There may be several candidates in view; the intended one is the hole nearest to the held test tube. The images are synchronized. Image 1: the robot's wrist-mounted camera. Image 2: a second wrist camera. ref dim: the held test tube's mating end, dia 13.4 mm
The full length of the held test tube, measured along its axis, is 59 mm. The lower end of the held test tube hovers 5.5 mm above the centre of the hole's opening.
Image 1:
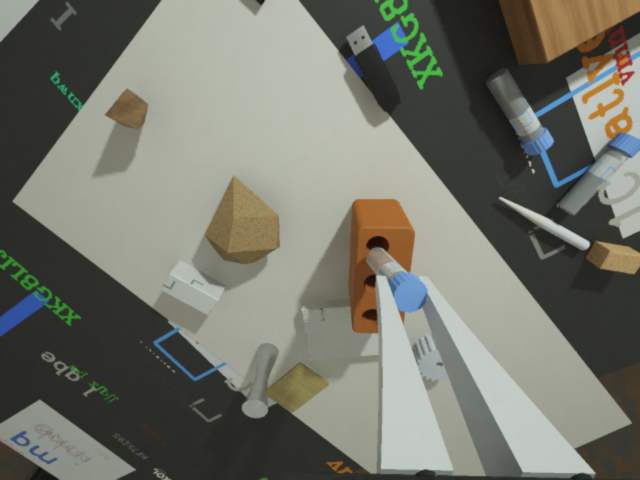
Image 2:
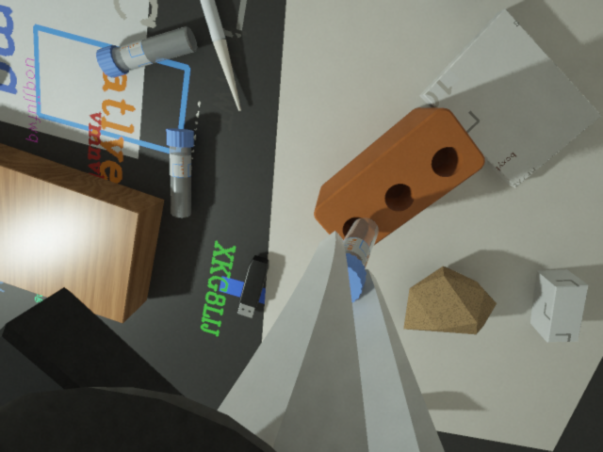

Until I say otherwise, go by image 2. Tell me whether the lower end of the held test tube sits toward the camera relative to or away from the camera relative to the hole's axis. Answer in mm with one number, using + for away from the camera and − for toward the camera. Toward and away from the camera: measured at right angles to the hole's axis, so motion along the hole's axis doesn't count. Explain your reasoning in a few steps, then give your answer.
Image 2: tip at (365, 229), hole at (356, 229)
Image 1: tip at (376, 257), hole at (377, 246)
Let g be the gap along the axis, d the offset away from image 2's camera, and s the offset to the right in image 2
s ≈ 4.7 mm
In image 2 it looks 0.3 mm out along the axis: 0.35 g + 0.94 d - 0.04 s = 0.3
In image 1 it looks 6.4 mm out along the axis: 0.46 g - 0.66 d + 0.59 s = 6.4
Solving: g = 5.6 mm, d = -1.6 mm
=> -1.6

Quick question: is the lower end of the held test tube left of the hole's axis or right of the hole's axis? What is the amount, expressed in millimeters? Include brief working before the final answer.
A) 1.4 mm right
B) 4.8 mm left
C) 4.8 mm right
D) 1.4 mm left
Tip at (365, 229), hole at (356, 229)
Gap along the axis ≈ 5.5 mm
Pushed straight in, it lands at (364, 225)
Its miss has a component of 9.1 px right
Scale that way ≈ 1.91 px/mm
Offset = 9.1 / 1.91 = 4.8 mm
=> C

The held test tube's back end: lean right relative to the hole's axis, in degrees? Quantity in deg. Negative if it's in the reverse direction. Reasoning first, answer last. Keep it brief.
Tip at (365, 229)
30 mm back along its center line: (354, 252)
If it were straight, that would be at (370, 253)
The difference has a component of 15.6 px left
At about 2.35 px/mm, that's 15.6 / 2.35 = 6.6 mm
Its back end leans asin(6.6 / 30) = 13° that way, so its tip points right
=> -13
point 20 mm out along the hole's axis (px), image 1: (381, 261)
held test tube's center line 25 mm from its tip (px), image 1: (388, 271)
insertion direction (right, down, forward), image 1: [0.03, -0.42, 0.91]
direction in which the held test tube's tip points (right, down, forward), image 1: [-0.12, -0.26, 0.96]
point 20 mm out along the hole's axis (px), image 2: (357, 244)
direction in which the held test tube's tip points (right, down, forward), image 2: [0.33, -0.33, 0.88]
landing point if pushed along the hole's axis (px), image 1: (375, 253)
